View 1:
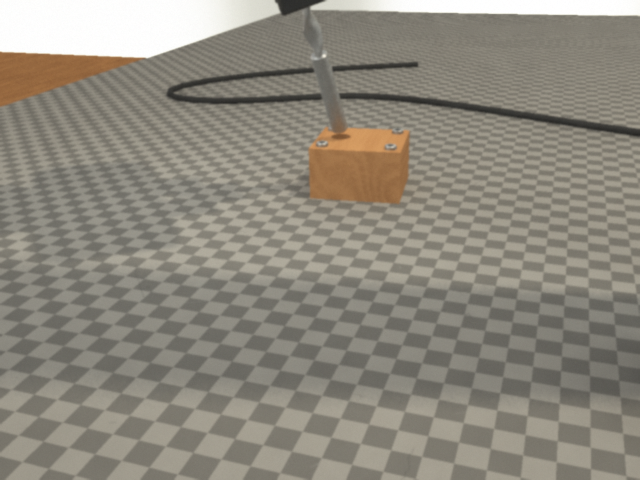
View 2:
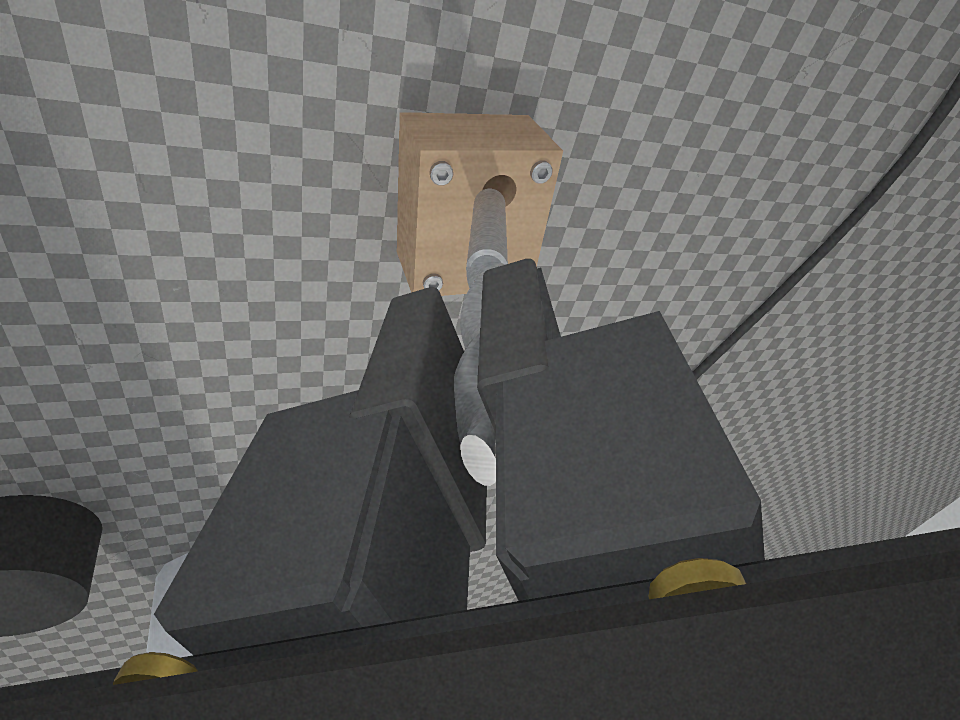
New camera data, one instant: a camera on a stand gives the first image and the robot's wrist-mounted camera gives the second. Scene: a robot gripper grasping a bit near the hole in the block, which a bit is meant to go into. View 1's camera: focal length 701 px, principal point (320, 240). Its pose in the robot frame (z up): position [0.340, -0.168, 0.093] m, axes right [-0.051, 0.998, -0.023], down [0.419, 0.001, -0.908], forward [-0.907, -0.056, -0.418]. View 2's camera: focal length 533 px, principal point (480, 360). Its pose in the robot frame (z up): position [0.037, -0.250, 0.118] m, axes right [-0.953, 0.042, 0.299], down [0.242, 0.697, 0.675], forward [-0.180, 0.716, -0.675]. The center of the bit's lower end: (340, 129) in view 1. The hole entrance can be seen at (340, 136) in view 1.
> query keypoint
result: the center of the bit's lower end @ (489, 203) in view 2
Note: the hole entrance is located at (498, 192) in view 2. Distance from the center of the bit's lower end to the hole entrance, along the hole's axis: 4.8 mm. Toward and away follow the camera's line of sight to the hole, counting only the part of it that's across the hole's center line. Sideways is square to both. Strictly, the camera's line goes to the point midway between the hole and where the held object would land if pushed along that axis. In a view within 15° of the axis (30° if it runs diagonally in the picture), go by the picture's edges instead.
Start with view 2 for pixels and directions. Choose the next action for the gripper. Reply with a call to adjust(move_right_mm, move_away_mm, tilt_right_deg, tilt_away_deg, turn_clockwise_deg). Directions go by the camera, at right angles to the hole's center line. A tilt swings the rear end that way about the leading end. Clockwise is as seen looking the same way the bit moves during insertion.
adjust(3.6, 2.2, 10, 20, 0)
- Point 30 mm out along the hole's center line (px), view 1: (340, 77)
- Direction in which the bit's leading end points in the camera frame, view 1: [0.25, 0.71, 0.66]
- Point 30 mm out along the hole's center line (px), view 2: (540, 252)
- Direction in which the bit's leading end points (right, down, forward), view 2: [0.03, -0.55, 0.83]
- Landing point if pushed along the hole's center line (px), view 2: (484, 194)
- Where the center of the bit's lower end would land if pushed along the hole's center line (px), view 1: (340, 139)
